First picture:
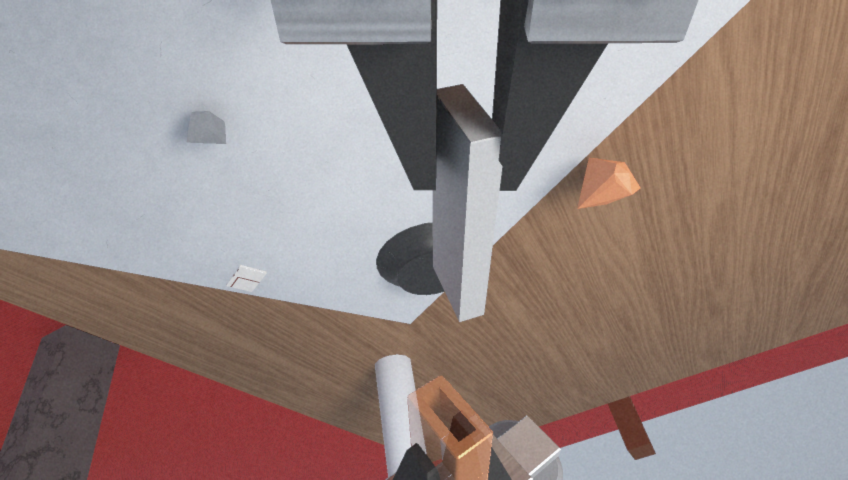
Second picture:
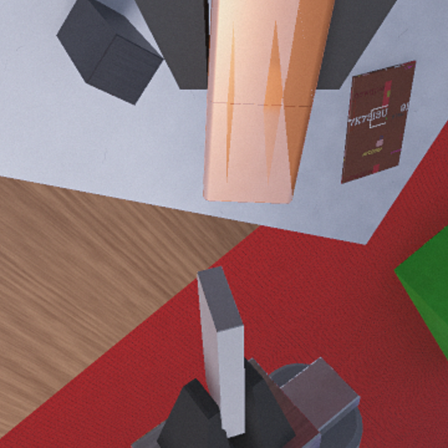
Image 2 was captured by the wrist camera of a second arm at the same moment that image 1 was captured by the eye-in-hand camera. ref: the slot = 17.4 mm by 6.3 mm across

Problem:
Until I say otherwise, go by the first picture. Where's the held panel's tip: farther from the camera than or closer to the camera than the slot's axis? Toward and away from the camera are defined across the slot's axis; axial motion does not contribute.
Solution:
Farther

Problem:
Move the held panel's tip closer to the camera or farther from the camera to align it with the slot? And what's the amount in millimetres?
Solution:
1.2 mm closer

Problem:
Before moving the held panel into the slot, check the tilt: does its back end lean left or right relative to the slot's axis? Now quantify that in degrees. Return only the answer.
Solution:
1 deg right

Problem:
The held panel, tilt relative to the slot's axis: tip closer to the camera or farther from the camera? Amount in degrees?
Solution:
8 deg farther

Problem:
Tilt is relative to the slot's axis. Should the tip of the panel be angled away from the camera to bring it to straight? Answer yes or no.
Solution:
no

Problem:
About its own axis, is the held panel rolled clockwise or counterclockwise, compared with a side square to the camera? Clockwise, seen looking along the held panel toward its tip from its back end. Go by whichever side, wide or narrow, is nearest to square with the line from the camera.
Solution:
Counterclockwise

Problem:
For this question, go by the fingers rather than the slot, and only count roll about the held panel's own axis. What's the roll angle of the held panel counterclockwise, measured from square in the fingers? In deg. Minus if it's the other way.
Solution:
21

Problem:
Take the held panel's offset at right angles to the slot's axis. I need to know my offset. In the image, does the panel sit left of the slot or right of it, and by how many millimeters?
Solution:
Right of it, 1.6 mm

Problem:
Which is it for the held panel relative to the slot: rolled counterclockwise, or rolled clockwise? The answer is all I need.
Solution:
Clockwise

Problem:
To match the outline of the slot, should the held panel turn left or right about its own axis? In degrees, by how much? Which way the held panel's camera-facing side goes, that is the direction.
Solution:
17 deg right
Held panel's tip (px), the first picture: (457, 290)
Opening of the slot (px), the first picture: (448, 413)
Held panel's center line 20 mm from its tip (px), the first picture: (460, 228)
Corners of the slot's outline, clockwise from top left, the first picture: (422, 397), (439, 387), (476, 429), (458, 442)
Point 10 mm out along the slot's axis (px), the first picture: (448, 392)
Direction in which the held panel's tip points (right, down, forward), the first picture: [0.02, 0.69, 0.72]
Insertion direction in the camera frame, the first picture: [0.02, 0.79, 0.61]
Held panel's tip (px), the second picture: (219, 297)
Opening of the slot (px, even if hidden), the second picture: (246, 145)
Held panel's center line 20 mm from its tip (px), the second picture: (221, 349)
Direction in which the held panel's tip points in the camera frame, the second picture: [-0.02, -0.78, -0.63]
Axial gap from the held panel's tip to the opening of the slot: 47.8 mm
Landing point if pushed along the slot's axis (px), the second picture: (233, 144)
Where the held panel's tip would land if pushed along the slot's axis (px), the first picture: (454, 409)

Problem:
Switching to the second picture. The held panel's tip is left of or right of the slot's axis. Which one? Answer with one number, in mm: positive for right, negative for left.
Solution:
-2.0

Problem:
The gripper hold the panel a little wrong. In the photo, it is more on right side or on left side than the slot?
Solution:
Left side
